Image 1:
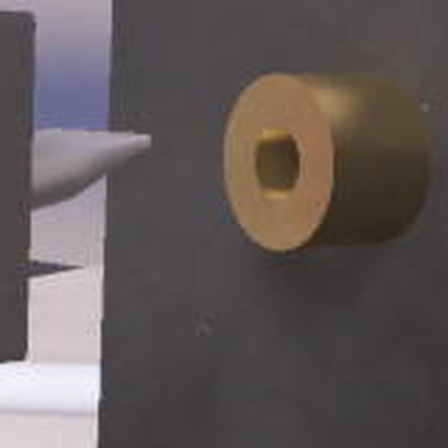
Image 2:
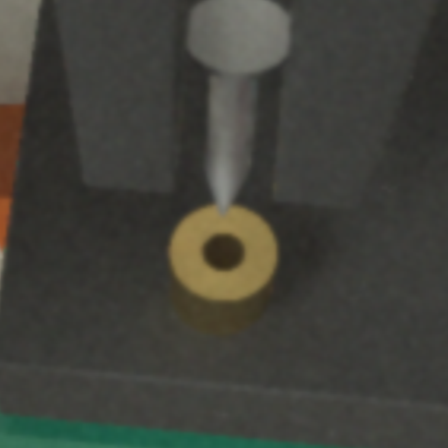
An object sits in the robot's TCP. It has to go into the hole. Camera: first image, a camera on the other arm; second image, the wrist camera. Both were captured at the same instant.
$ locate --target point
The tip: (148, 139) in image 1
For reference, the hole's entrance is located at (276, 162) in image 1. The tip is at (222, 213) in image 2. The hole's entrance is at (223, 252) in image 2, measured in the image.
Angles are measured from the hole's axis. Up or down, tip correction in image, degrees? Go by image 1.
Down 12°

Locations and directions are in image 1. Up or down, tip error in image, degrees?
Up 12°

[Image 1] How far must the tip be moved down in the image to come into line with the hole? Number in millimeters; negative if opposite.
2

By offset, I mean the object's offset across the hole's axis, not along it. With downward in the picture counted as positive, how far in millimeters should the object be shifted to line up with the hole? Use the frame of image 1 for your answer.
+2 mm

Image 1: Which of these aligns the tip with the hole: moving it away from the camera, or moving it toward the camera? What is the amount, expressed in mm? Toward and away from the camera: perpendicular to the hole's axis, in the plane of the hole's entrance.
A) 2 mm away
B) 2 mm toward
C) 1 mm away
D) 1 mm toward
C

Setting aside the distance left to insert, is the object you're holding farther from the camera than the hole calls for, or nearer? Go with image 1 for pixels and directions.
Nearer
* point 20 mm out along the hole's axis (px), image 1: (61, 170)
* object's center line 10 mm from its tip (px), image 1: (35, 171)
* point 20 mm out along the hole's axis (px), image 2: (232, 165)
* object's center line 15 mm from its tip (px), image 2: (231, 119)
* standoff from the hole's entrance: 13 mm
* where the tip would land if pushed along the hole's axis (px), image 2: (217, 266)
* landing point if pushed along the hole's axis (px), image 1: (282, 136)
